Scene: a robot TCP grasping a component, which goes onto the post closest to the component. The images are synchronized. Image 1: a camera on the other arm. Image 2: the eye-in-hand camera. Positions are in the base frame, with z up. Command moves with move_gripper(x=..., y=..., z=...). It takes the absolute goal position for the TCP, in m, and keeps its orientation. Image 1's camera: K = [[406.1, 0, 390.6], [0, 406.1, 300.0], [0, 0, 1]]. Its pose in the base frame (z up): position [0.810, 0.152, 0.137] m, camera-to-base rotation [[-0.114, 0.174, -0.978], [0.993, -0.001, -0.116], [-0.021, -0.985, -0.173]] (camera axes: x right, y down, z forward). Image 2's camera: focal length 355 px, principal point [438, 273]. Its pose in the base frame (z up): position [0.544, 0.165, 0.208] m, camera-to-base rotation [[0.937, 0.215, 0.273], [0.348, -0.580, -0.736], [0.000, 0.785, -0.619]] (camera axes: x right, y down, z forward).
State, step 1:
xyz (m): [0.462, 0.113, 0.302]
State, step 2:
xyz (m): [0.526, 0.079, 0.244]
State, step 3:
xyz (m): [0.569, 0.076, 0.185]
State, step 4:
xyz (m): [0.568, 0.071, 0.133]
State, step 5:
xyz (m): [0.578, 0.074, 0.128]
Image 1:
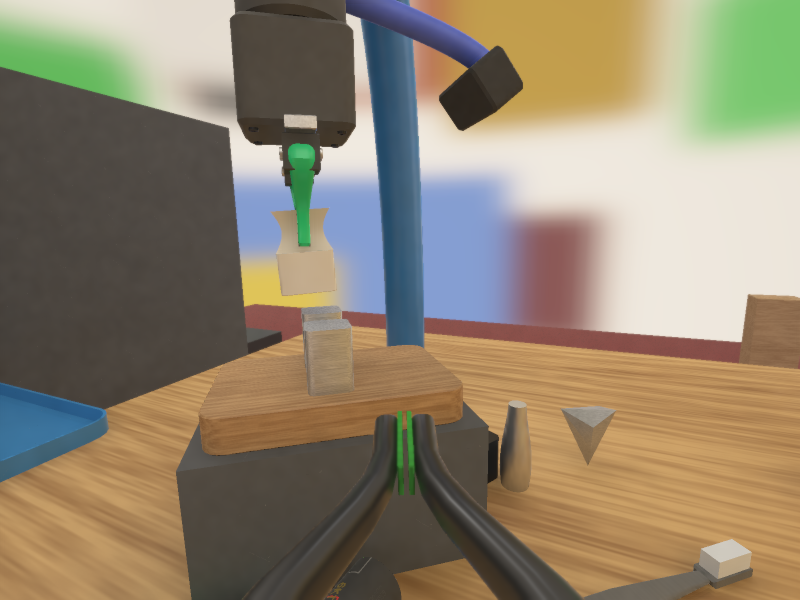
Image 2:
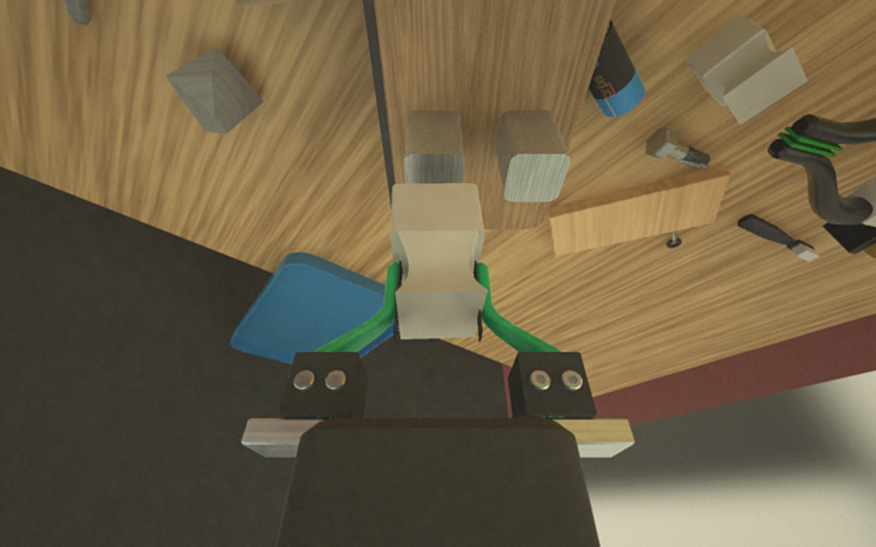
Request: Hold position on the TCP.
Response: move_gripper(x=0.578, y=0.074, z=0.128)
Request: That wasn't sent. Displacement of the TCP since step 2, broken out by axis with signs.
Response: [0.052, -0.005, -0.116]
